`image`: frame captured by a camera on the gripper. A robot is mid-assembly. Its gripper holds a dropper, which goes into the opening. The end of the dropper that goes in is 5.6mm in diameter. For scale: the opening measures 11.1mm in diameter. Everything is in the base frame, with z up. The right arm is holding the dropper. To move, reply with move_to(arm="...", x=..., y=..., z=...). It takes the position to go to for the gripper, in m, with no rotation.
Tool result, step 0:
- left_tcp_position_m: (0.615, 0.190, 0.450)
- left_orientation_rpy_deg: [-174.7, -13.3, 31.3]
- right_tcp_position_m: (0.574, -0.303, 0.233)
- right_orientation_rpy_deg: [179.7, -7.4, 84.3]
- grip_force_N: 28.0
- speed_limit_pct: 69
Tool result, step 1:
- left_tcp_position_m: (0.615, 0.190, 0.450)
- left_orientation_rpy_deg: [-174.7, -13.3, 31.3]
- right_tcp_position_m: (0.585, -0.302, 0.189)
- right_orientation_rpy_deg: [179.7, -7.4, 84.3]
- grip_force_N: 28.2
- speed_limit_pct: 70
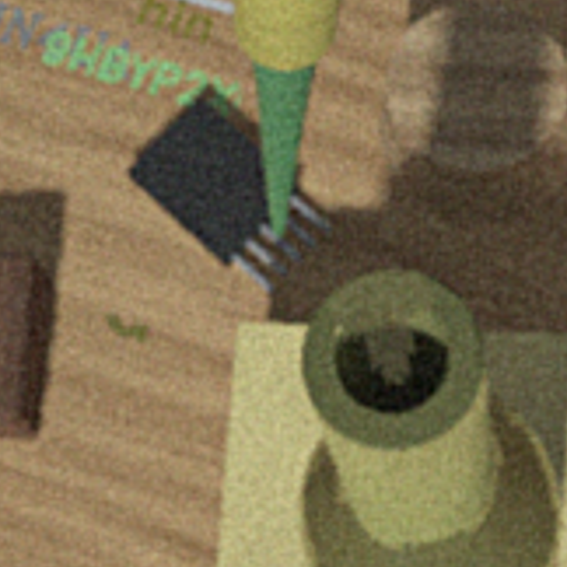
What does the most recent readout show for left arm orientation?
[-174.7, -13.3, 31.3]

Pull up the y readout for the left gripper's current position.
0.190

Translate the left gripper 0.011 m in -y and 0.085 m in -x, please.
move_to(arm="left", x=0.530, y=0.179, z=0.450)

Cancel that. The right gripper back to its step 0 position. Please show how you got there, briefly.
Now at (0.585, -0.302, 0.189)
Move by (-0.011, -0.001, 0.044)
x: 0.585 - 0.011 = 0.574
y: -0.302 - 0.001 = -0.303
z: 0.189 + 0.044 = 0.233
So: move_to(arm="right", x=0.574, y=-0.303, z=0.233)
